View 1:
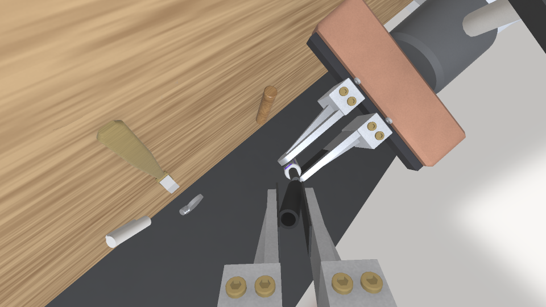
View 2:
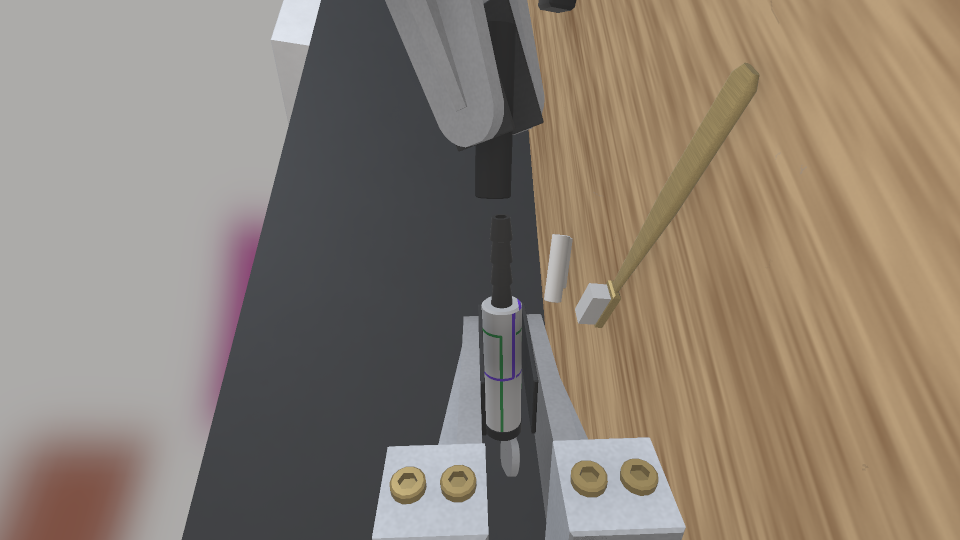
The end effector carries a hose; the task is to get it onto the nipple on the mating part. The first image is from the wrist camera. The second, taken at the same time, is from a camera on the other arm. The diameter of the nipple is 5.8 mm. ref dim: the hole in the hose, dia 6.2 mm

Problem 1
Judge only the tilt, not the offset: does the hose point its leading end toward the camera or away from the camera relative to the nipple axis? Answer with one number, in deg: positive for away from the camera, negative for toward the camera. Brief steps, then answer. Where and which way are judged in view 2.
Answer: If it were straight, the hose would be seen about 74° from end-on
It's seen about 84° from end-on
Its rear end leans 84 - 74 = 10° away from the camera, so its leading end points toward the camera
Final answer: -10
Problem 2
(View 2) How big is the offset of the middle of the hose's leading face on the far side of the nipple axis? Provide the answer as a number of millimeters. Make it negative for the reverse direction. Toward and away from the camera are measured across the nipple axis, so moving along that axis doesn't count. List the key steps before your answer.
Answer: View 2: leading end at (492, 197), nipple at (500, 216)
View 1: leading end at (295, 187), nipple at (295, 180)
Let g be the gap along the axis, d the offset away from view 2's camera, and s the offset to the right in view 2
s ≈ -2.0 mm
In view 2 it looks 4.8 mm out along the axis: 0.95 g + 0.31 d = 4.8
In view 1 it looks -1.3 mm across the axis (right is positive): -0.94 d - 0.33 s = -1.3
Solving: g = 4.4 mm, d = 2.1 mm
Final answer: +2.1
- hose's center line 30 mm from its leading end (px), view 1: (290, 210)
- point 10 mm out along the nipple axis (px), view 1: (297, 185)
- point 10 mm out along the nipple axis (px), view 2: (500, 176)
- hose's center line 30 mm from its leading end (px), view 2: (495, 66)
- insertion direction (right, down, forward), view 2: [0.03, 0.91, 0.42]
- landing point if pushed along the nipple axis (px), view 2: (493, 214)
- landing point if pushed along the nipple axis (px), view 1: (295, 185)
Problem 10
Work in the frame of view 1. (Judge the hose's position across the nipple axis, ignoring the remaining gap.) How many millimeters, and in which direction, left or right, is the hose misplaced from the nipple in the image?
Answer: 1.3 mm, left
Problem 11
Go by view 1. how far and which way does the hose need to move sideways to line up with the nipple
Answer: 1.3 mm right
